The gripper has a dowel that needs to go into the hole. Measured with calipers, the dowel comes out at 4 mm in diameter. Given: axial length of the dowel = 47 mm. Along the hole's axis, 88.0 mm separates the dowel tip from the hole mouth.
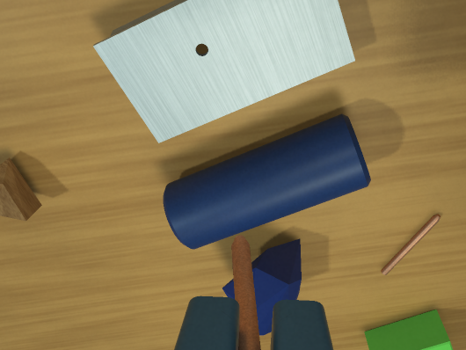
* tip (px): (239, 238)
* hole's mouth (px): (202, 49)
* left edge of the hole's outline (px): (195, 49)
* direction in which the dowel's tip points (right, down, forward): [-0.09, -0.70, 0.71]
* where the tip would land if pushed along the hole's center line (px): (230, 68)

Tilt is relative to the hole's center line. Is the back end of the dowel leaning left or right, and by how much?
Right, 1.5°

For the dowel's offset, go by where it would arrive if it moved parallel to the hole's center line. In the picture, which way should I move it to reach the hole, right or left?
left

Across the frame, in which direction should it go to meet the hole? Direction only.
left

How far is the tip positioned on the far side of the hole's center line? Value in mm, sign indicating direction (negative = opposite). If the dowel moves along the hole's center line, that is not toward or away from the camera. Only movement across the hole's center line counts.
6.5

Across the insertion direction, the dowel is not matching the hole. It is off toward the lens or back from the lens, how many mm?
Back from the lens, 6.5 mm.

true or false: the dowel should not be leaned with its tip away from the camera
false

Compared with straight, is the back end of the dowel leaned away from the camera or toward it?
Away from the camera
